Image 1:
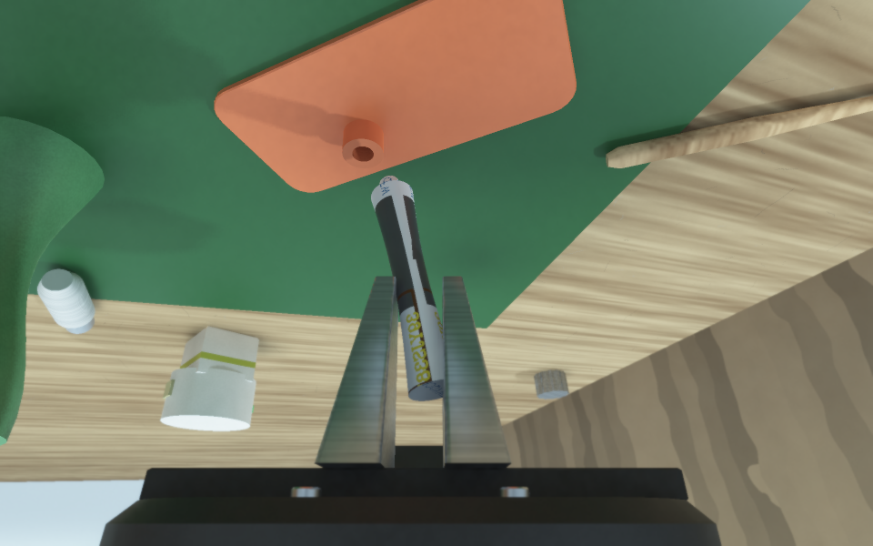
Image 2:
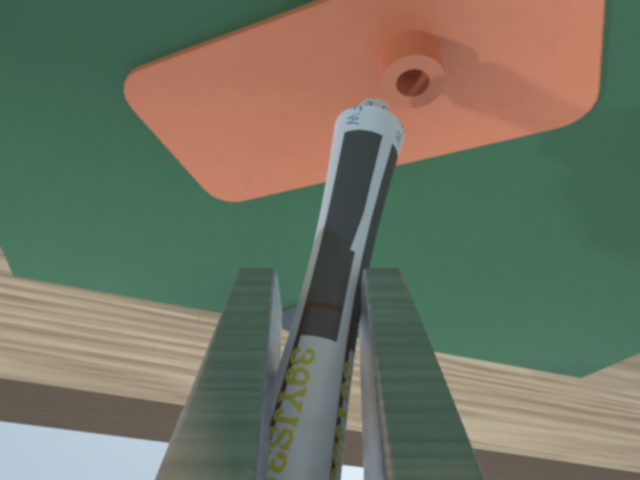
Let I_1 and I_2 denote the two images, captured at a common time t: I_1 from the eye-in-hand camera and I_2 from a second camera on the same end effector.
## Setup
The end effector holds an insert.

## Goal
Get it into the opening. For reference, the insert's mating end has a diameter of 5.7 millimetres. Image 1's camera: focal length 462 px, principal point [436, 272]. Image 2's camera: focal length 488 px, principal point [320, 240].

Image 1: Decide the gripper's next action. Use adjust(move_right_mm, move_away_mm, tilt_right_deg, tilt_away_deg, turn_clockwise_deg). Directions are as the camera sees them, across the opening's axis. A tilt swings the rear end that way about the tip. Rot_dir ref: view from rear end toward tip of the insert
adjust(-7.9, -0.7, -9, 5, 0)
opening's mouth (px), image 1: [363, 154]
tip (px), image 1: [389, 182]
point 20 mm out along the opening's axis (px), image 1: [361, 206]
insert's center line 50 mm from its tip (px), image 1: [422, 330]
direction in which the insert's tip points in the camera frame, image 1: [-0.21, -0.81, 0.54]
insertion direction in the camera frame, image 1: [-0.05, -0.87, 0.50]
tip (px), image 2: [374, 109]
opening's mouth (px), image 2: [412, 83]
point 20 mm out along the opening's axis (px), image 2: [419, 157]
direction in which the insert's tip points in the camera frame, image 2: [0.21, -0.84, 0.50]
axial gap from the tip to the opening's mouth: 10 mm
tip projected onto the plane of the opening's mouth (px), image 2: [373, 74]
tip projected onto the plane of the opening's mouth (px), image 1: [389, 157]
